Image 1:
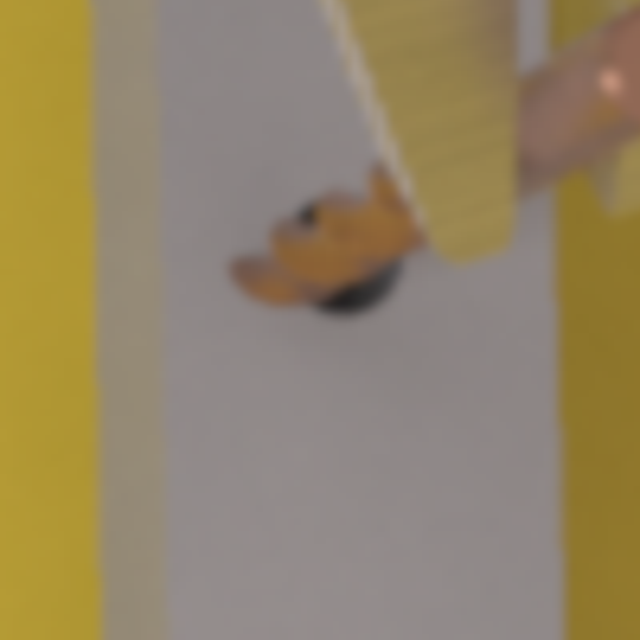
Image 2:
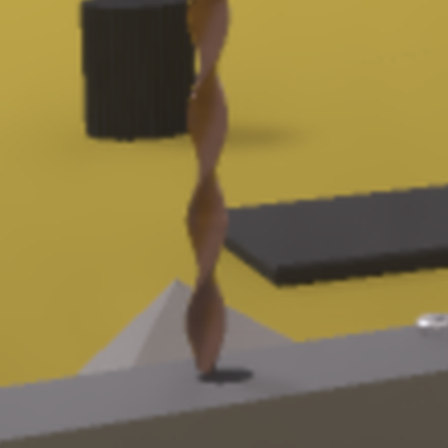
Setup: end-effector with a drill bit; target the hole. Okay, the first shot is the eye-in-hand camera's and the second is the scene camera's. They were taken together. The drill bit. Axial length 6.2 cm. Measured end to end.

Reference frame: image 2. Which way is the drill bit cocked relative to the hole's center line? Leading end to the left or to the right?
left
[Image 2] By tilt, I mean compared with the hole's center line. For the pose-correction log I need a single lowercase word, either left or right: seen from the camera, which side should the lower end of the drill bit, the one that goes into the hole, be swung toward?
right
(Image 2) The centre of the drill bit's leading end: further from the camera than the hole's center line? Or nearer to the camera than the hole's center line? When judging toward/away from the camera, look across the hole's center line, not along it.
further
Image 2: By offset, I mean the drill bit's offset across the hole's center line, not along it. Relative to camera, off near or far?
Far
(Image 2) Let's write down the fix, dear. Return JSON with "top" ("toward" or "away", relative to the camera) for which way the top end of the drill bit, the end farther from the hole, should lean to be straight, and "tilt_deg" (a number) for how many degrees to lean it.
{"top": "away", "tilt_deg": 3}
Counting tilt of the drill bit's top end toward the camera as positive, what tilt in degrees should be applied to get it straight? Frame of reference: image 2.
-3°
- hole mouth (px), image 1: (343, 254)
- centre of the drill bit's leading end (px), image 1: (270, 275)
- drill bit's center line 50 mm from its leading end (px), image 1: (562, 116)
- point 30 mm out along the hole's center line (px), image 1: (452, 188)
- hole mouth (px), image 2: (226, 376)
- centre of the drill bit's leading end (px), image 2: (204, 366)
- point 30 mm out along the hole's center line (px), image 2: (213, 48)
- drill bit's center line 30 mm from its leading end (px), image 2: (208, 45)
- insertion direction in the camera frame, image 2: [0.04, 1.00, 0.06]
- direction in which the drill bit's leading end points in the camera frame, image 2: [-0.02, 0.99, 0.11]
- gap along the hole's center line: 0.3 mm
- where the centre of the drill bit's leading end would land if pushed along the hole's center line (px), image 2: (205, 369)
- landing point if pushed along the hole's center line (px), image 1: (269, 275)
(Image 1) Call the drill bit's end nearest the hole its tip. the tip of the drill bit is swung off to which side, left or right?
left
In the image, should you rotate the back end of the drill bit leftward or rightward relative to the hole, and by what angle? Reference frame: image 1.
Leftward, 4°
